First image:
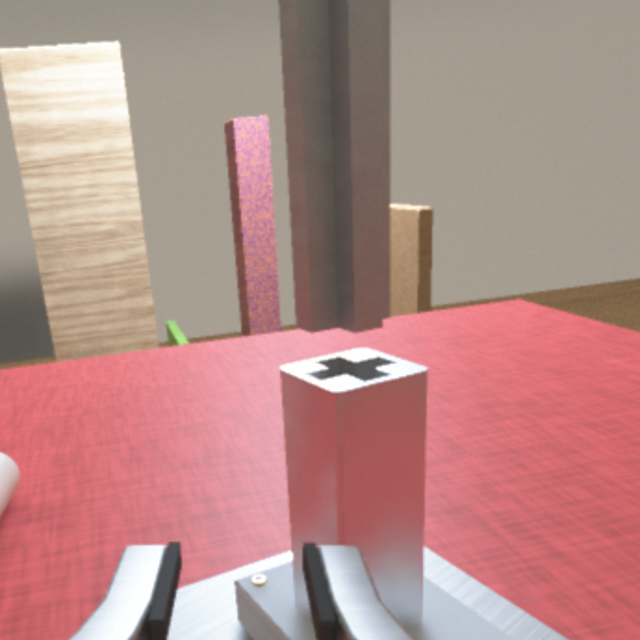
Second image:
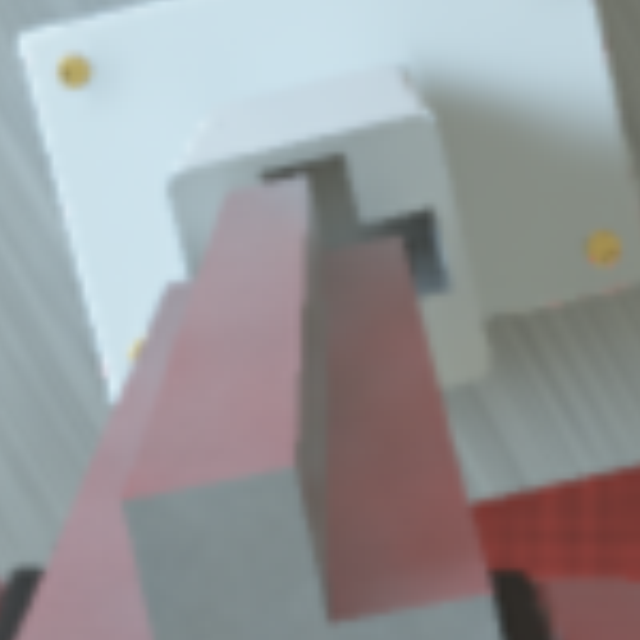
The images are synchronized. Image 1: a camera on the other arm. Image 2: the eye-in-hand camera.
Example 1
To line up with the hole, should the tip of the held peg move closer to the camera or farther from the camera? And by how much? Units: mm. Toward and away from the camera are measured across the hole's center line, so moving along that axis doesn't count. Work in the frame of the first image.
closer, 2.8 mm
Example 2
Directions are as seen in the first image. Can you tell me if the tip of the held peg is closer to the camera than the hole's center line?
no
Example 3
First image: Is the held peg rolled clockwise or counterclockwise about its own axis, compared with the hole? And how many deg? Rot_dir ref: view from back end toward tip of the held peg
clockwise, 2°
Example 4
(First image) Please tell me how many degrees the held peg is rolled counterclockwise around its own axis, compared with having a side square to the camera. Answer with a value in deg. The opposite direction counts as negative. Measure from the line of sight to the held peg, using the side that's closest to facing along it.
32
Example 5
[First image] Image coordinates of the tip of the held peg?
(343, 322)
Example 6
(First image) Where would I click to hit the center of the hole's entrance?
(351, 368)
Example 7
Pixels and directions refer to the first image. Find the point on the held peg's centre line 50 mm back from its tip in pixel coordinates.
(336, 70)
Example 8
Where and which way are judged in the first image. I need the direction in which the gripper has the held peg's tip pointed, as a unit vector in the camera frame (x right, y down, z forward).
[0.09, 0.92, 0.38]
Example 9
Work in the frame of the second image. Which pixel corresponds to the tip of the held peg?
(291, 299)
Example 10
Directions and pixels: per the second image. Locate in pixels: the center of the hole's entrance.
(329, 275)
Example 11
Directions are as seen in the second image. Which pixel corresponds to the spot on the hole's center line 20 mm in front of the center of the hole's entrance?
(330, 317)
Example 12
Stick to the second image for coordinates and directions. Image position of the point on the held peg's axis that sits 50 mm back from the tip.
(280, 445)
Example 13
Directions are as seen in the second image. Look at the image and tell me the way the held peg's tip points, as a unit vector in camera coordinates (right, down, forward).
[0.04, -0.16, 0.99]
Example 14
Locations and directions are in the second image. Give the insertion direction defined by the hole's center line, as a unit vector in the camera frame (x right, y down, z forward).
[0.04, -0.16, 0.99]
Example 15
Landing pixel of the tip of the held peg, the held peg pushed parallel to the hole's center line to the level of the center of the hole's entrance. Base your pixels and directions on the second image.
(293, 279)
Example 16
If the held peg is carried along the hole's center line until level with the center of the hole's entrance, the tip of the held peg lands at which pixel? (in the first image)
(344, 364)
